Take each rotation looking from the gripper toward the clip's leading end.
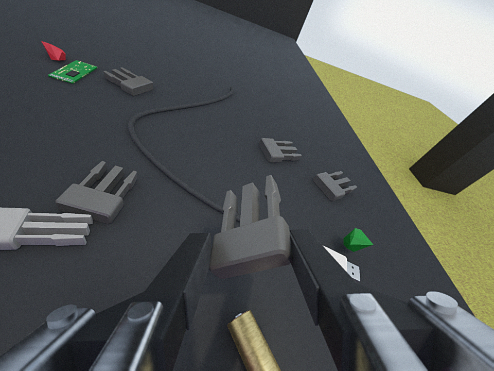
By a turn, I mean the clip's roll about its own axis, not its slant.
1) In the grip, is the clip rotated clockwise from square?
no
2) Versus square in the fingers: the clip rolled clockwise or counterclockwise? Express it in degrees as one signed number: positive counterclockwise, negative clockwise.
27
